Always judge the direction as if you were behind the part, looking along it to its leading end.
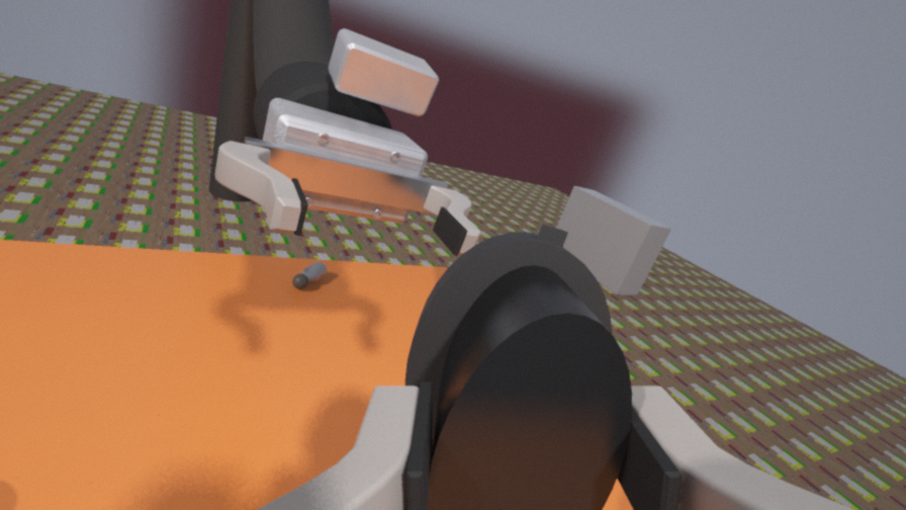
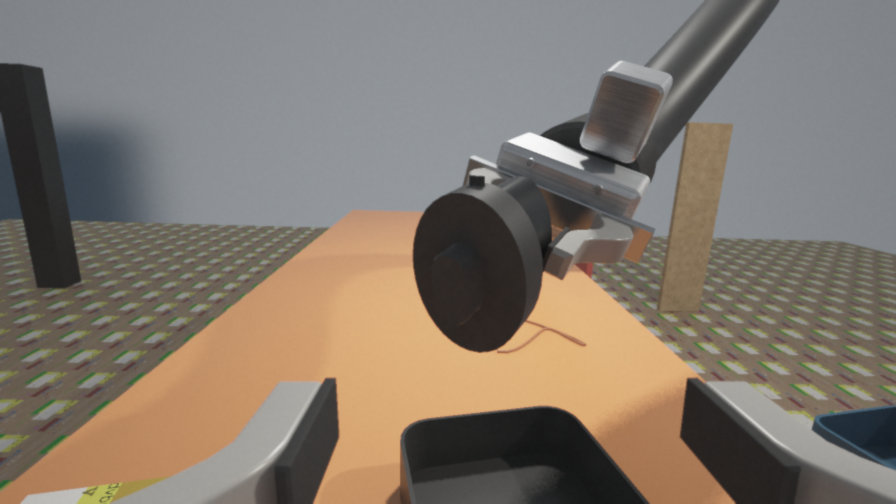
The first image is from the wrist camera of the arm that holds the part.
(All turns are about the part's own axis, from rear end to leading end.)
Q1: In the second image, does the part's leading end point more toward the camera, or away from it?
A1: toward

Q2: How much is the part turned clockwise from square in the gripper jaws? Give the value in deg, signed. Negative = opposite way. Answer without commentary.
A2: 18
